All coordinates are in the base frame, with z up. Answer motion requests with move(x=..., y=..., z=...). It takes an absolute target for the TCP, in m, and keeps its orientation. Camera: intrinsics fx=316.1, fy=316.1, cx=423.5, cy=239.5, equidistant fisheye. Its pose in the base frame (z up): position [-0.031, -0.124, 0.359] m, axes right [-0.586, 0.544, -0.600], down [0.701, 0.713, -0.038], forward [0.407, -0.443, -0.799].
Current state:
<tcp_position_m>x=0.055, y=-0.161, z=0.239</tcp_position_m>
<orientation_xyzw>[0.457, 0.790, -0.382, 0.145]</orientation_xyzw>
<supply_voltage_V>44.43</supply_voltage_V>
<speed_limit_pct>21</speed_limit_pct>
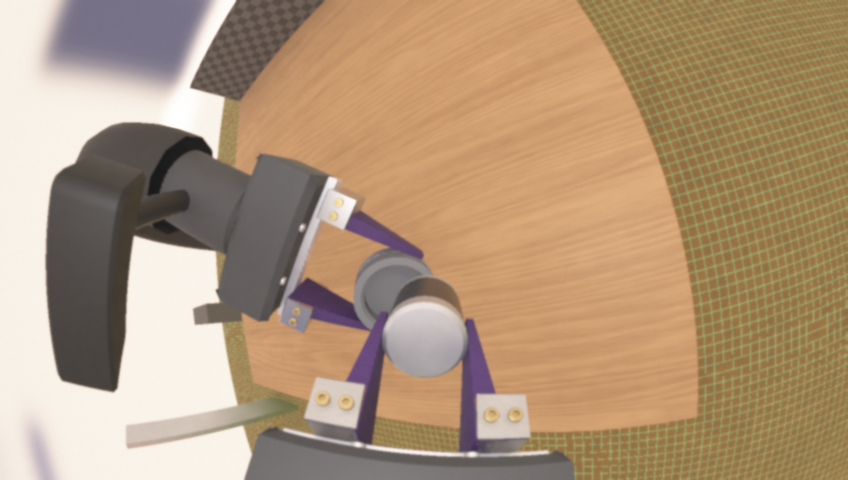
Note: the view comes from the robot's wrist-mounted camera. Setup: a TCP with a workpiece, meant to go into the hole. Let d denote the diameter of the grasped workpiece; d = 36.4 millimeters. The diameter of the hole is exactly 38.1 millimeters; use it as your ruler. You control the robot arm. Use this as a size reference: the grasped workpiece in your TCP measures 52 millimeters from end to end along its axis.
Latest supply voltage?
44.43 V
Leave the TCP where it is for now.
move(x=0.055, y=-0.161, z=0.239)
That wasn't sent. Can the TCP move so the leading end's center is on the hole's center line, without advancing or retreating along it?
move(x=0.063, y=-0.170, z=0.252)
